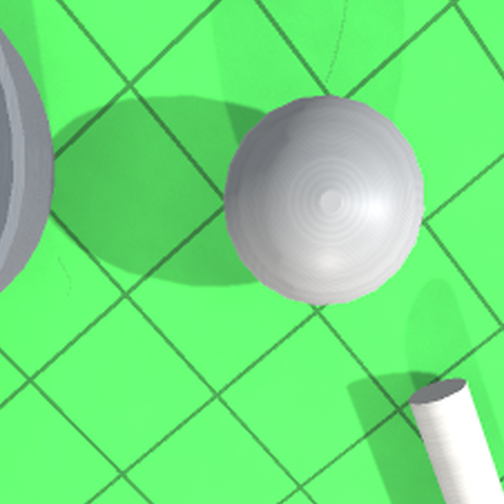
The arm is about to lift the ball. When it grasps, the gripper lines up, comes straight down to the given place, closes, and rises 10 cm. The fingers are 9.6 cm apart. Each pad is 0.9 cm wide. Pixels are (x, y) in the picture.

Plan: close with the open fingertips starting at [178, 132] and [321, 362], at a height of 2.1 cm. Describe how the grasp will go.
It slips out as the fingers close.
